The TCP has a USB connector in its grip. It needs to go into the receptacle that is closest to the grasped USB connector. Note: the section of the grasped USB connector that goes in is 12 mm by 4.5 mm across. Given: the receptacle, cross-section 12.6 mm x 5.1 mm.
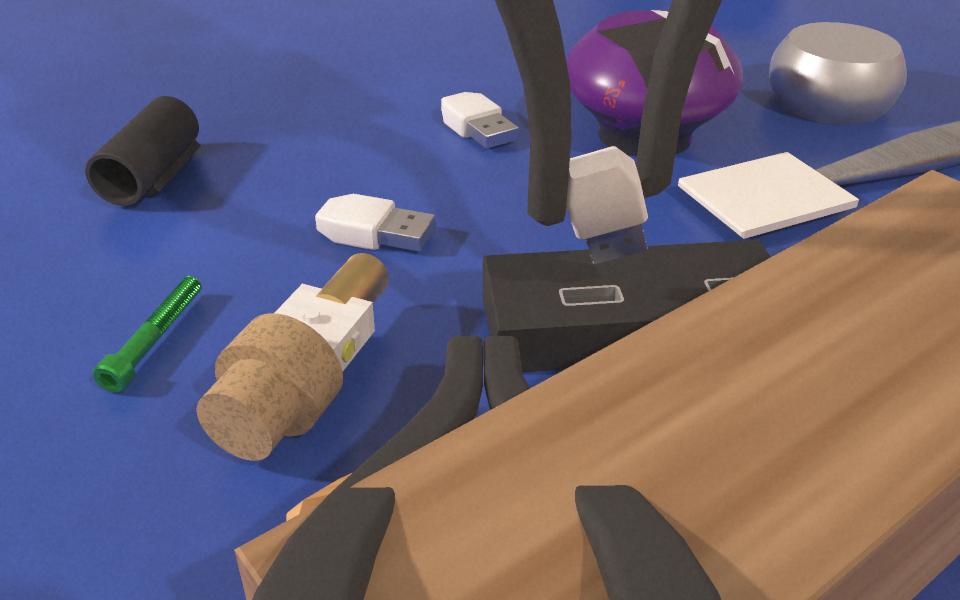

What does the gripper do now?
Tilt the USB connector's rear end 13 deg right and 23 deg away from the camera, pivoting on its lower end. Turn it 2 deg counterclockwise, as seen from its rear end. Shift the USB connector 5 mm left and 1 mm towards the camera. Then guide it straight in.
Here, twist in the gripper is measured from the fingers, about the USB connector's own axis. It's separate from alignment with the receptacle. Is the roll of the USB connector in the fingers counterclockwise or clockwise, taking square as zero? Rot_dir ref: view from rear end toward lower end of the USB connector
clockwise
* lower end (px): [618, 249]
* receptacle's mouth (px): [591, 295]
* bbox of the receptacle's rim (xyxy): [561, 286, 621, 304]
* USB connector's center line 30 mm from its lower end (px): [594, 162]
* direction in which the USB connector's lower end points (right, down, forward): [0.28, 0.51, 0.81]
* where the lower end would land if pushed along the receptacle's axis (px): [613, 294]
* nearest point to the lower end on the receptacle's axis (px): [595, 250]
